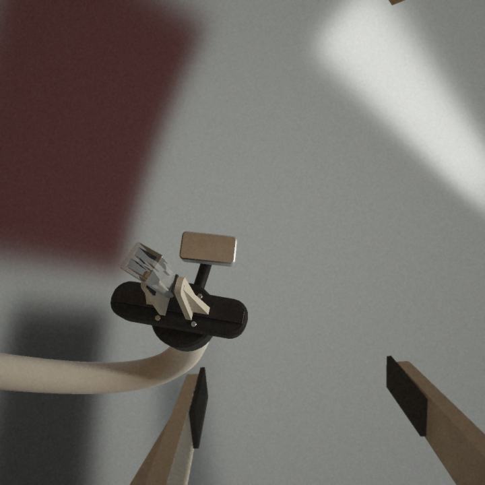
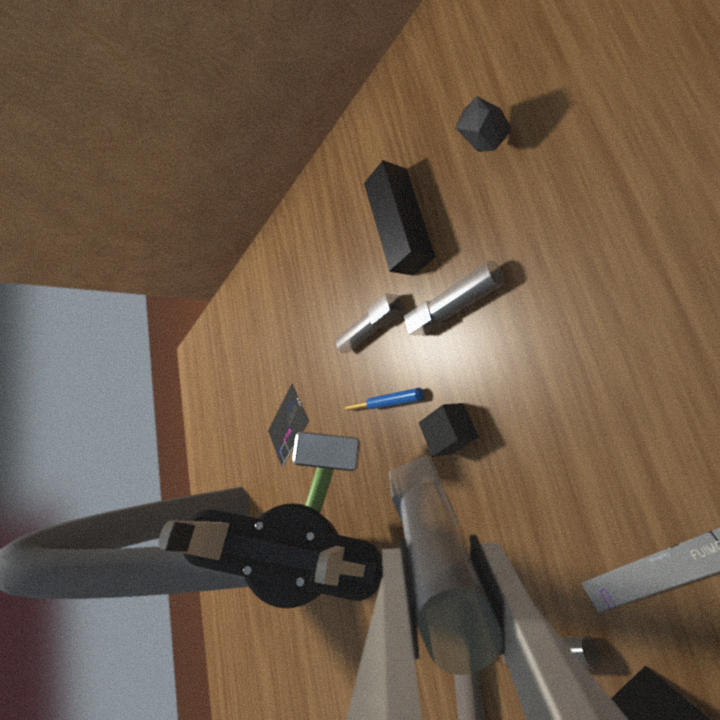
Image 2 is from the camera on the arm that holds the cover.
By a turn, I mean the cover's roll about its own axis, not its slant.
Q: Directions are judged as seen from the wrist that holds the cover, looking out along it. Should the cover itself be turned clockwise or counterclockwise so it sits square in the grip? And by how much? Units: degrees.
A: 19 degrees clockwise
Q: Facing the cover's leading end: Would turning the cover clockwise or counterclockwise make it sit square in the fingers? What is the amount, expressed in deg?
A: 19 degrees counterclockwise
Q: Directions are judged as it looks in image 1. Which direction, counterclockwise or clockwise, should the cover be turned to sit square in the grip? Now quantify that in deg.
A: 19 degrees counterclockwise
